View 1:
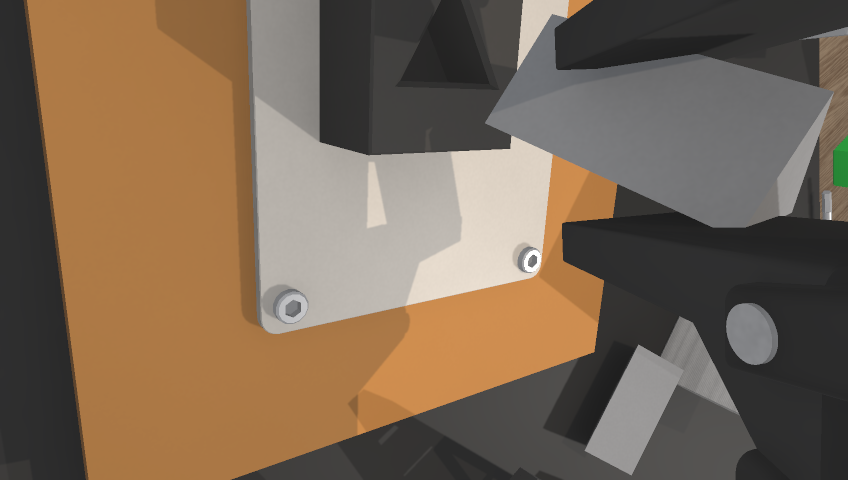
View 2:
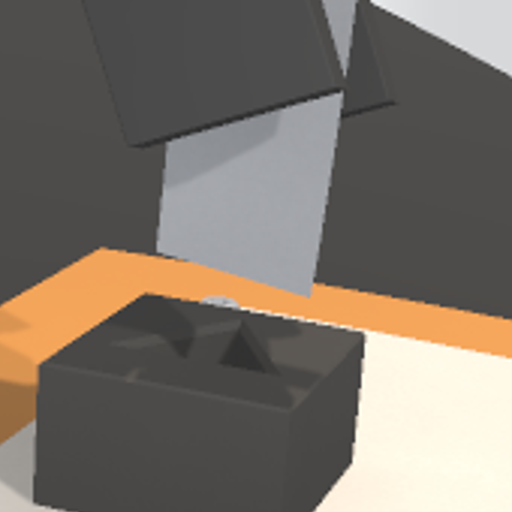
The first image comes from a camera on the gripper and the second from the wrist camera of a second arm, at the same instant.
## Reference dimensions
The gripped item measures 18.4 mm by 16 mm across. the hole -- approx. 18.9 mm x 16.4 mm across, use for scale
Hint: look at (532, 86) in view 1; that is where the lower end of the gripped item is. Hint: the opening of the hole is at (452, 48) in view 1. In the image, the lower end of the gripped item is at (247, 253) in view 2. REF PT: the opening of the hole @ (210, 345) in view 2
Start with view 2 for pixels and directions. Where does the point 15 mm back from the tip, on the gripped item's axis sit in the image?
(263, 136)

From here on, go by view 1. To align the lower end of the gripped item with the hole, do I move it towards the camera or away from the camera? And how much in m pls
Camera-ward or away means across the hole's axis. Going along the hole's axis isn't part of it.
Towards, 0.0053 m

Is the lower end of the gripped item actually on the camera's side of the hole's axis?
No

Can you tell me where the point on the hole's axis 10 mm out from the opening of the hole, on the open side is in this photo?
(493, 47)

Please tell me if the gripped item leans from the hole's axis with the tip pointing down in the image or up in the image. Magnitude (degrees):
Up, 14 degrees

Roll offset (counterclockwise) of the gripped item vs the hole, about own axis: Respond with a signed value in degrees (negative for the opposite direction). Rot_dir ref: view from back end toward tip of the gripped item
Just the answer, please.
1

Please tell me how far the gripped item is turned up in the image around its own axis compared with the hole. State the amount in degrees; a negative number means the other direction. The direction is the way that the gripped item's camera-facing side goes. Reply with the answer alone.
-1

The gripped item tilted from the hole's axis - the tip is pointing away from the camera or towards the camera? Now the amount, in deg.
Towards, 8 degrees

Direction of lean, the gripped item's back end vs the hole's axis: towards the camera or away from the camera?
Away

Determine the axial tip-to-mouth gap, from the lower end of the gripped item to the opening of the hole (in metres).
0.0135 m

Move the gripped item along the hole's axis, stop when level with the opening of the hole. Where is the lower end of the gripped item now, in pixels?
(475, 83)

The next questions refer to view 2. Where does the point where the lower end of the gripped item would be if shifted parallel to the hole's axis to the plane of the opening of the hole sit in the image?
(239, 365)

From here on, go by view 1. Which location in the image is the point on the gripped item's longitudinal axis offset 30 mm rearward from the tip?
(720, 157)

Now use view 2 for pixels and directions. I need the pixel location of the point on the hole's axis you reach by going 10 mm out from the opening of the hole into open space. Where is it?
(215, 264)

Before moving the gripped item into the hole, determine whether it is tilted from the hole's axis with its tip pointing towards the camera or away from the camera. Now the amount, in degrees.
Away, 16 degrees

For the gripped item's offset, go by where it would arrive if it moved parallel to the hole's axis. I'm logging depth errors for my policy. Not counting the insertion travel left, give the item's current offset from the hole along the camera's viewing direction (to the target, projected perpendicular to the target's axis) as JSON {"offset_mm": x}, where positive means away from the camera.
{"offset_mm": -6.7}

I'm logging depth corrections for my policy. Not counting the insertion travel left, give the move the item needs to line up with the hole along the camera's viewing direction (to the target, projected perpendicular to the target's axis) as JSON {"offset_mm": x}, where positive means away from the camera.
{"offset_mm": 6.7}
